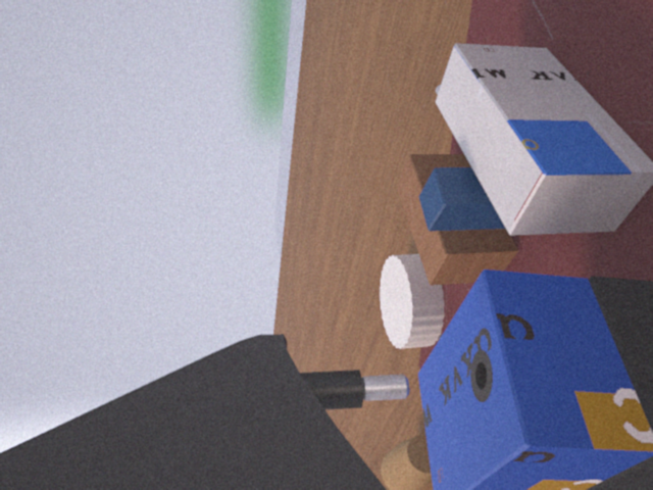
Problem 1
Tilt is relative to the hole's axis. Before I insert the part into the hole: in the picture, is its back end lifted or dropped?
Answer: Dropped
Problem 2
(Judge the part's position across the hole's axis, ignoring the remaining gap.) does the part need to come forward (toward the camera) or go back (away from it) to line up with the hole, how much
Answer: forward, 4.1 mm
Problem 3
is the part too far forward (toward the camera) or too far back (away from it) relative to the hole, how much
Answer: too far back, 4.1 mm
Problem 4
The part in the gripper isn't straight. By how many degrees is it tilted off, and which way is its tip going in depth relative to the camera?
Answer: 5°, tip toward the camera
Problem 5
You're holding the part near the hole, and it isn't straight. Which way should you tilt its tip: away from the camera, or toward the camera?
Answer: away
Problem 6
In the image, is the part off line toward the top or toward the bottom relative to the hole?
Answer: Toward the bottom
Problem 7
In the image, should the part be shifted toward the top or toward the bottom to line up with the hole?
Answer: Toward the top
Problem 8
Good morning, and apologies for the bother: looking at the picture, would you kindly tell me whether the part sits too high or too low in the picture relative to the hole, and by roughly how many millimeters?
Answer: Too low, by 3.3 mm
